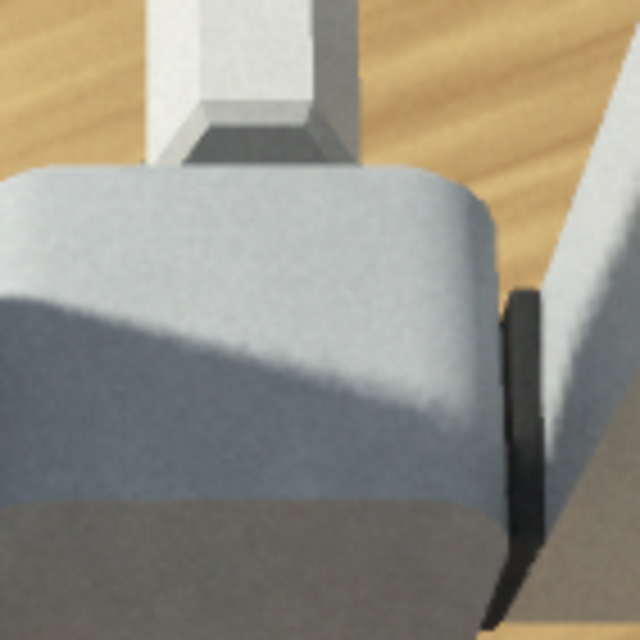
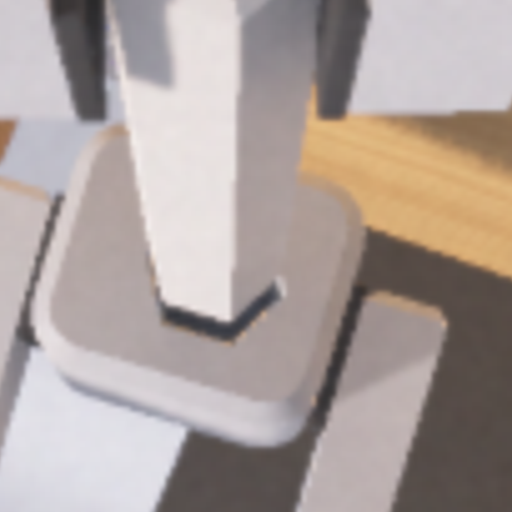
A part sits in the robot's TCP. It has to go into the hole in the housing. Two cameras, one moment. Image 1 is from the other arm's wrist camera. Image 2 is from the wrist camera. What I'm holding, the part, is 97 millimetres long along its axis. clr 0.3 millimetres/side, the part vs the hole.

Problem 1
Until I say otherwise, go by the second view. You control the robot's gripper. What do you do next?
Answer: It's lined up and straight, so push it straight in.
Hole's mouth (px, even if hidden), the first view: (258, 296)
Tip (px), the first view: (255, 184)
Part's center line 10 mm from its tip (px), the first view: (253, 73)
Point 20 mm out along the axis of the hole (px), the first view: (255, 71)
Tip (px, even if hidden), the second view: (214, 256)
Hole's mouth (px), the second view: (215, 275)
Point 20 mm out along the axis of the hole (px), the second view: (215, 235)
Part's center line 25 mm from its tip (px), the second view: (213, 200)
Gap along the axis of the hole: 9.8 mm
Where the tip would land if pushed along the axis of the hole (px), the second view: (215, 274)
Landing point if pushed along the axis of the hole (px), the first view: (257, 296)
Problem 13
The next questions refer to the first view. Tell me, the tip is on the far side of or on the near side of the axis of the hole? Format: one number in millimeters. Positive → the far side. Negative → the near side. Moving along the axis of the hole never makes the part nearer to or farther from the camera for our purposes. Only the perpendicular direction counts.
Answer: 0.0
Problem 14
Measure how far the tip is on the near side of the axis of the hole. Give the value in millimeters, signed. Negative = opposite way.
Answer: 0.0
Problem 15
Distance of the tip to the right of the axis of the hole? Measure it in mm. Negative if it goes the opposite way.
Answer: -0.1
